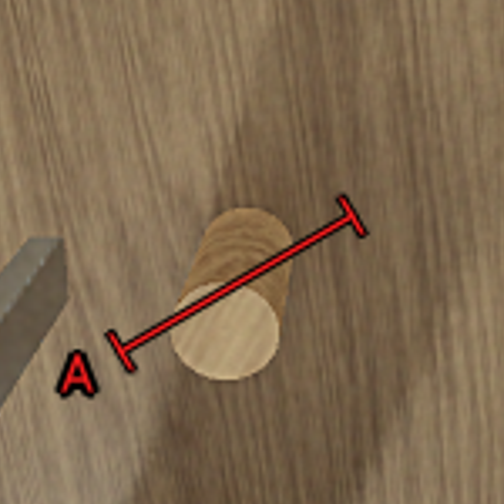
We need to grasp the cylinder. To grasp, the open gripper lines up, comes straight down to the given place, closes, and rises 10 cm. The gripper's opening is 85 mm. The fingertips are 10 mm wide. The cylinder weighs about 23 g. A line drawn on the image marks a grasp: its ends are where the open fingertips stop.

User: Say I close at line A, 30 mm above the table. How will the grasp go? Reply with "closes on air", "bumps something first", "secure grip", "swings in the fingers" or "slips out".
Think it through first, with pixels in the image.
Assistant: Open fingertips: (121, 351) and (352, 216)
Way in: clear.
The fingers overlap it by 21 mm from their tips.
Width at the pads: 30 mm
Once gripped, the pads press on it head-on.
Weight: about 23 g
Center of mass: (237, 287), 3 mm horizontally from the middle of where it's gripped
The pads can hold that.
Answer: secure grip
